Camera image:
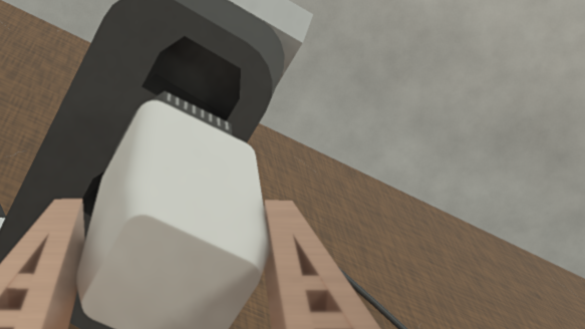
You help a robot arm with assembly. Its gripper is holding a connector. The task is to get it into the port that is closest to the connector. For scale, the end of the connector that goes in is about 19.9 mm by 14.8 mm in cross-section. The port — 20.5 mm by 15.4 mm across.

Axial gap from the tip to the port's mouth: 28.7 mm
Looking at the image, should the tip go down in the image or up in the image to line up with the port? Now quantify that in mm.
4.1 mm up
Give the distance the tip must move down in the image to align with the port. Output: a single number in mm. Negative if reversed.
-4.1
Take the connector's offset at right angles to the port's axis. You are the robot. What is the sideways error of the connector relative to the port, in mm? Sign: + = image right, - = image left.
+2.6 mm
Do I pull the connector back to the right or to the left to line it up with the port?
left
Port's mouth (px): (196, 81)
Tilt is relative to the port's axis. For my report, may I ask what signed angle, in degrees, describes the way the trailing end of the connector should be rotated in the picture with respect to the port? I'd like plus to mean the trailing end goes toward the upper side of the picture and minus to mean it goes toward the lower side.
+5°
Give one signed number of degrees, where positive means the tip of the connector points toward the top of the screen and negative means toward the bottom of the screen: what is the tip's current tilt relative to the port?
5
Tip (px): (179, 139)
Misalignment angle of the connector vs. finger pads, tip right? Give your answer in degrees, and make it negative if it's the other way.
0
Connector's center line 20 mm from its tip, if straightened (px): (153, 177)
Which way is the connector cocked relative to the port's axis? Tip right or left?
Left
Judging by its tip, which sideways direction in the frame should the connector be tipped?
Right
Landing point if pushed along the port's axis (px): (207, 99)
